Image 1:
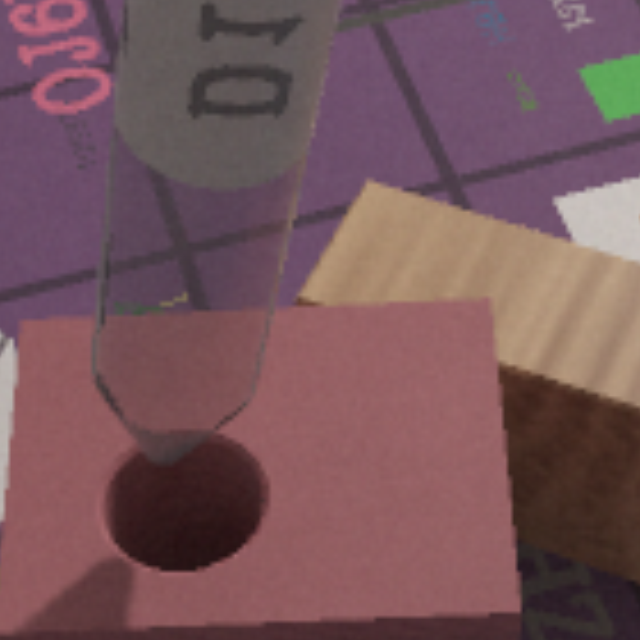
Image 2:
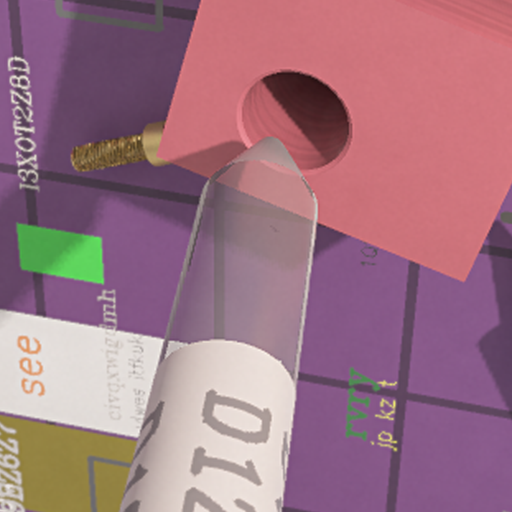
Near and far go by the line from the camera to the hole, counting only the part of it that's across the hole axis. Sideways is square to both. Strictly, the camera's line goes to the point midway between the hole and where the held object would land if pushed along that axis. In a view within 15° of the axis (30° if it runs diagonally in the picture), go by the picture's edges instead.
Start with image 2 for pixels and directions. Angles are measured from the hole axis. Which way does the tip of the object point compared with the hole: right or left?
Left
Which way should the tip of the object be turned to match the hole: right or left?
Right
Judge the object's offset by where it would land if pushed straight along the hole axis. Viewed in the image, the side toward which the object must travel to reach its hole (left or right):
Right
